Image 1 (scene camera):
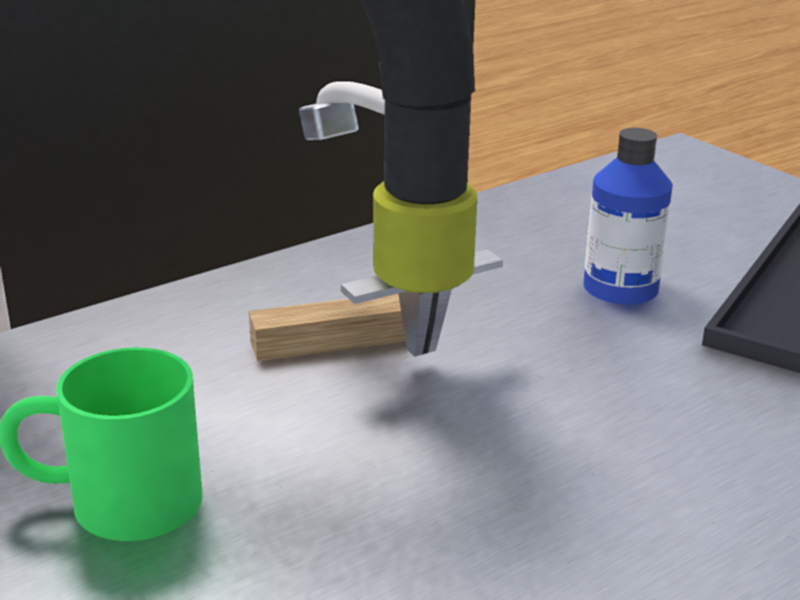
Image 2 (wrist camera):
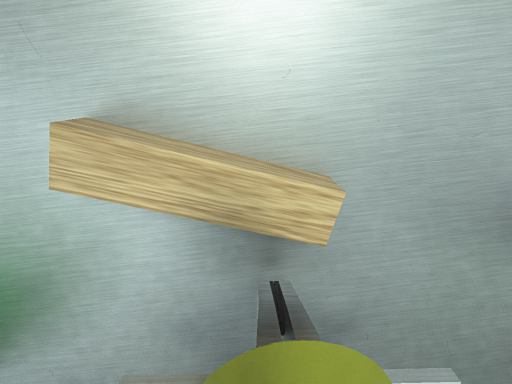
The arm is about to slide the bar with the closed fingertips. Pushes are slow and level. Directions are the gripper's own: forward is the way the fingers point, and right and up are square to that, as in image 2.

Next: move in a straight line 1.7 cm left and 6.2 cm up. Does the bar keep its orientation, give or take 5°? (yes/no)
no

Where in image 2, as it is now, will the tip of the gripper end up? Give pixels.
(243, 179)

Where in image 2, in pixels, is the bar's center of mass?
(205, 182)

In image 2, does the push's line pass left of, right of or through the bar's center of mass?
Right of it
